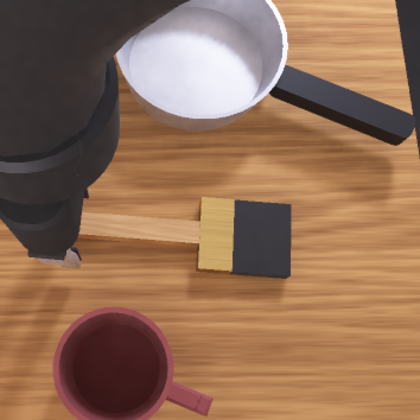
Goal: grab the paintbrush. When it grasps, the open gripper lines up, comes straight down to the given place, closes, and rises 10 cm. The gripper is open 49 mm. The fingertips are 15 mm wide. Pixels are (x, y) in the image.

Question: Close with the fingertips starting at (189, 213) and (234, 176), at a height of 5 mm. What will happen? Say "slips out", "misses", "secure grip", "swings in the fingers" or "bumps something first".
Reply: bumps something first
